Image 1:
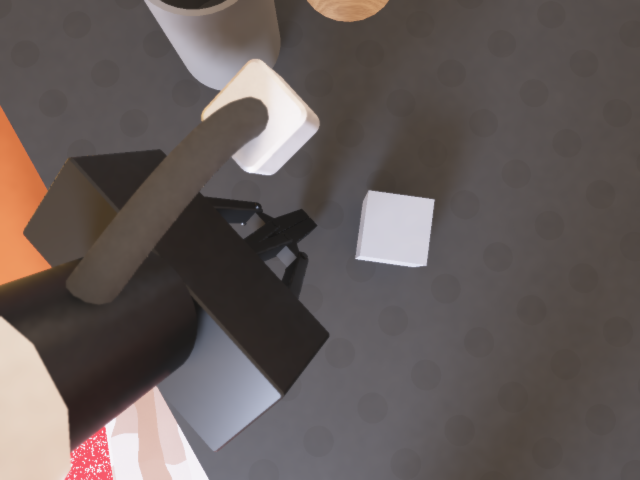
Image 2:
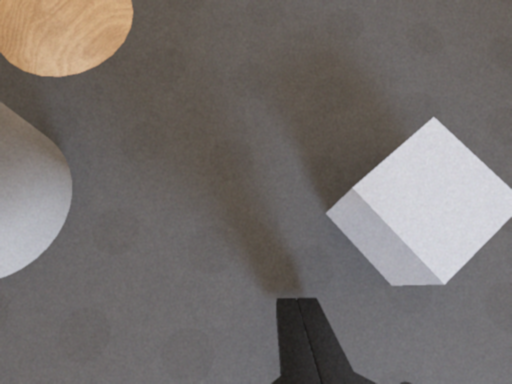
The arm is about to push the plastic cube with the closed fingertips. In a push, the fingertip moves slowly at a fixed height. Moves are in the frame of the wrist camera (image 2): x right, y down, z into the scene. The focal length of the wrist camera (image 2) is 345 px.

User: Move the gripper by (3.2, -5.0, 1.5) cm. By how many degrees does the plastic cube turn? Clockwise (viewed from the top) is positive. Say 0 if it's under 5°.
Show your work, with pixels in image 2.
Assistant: The push goes from (296, 308) to (364, 184).
In image 2, it goes mostly up.
The center of mass is at (411, 208). Projected to the push's height, it's at (396, 215).
The push's line passes left of the center of mass.
Pushing up, left of the center of mass, turns it clockwise.
Answer: 24

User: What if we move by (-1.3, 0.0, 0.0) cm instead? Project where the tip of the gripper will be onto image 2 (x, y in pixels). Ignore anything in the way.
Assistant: (264, 308)
